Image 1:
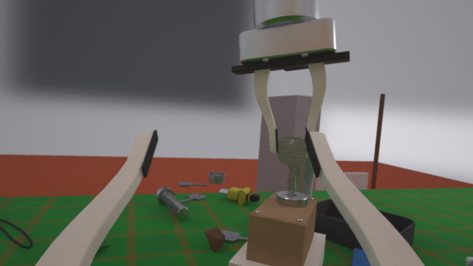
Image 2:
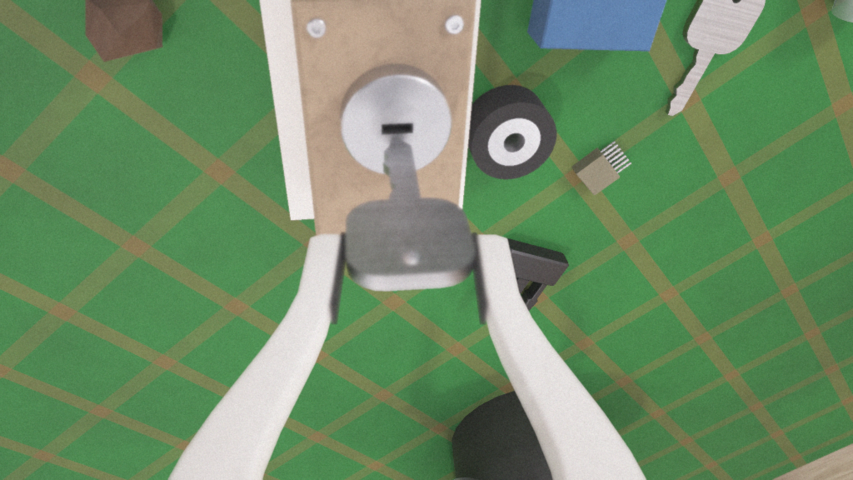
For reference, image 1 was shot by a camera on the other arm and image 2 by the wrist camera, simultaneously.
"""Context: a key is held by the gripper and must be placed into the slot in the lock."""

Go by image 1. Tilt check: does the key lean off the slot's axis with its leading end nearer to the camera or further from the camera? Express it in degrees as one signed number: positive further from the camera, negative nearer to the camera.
-2
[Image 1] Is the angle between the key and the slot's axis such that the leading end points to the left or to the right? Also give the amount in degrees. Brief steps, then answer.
Leading end at (290, 195)
50 mm back along its center line: (292, 140)
If it were straight, that would be at (295, 140)
The difference has a component of 2.5 px to the left
At about 1.13 px/mm, that's 2.5 / 1.13 = 2.2 mm
Its tail end leans asin(2.2 / 50) = 3° that way, so its leading end points to the right
Answer: 3° right
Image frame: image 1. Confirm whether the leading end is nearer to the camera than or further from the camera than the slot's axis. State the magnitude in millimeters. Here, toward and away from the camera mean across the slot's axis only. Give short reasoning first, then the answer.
Image 1: leading end at (290, 195), slot at (292, 195)
Image 2: leading end at (395, 144), slot at (397, 128)
Let g be the gap along the axis, d the offset away from image 1's camera, and s the offset to the right in image 1
s ≈ -1.3 mm
In image 1 it looks -0.1 mm out along the axis: 0.97 g + 0.25 d = -0.1
In image 2 it looks 3.8 mm out along the axis: 0.49 g - 0.87 d + 0.04 s = 3.8
Solving: g = 0.9 mm, d = -3.9 mm
Answer: 3.9 mm nearer
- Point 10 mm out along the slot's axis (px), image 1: (292, 184)
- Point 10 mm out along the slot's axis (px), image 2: (402, 148)
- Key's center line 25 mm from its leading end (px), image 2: (402, 198)
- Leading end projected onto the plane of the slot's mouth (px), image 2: (395, 142)
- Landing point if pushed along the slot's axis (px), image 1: (290, 195)
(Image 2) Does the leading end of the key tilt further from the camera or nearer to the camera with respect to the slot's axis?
Further
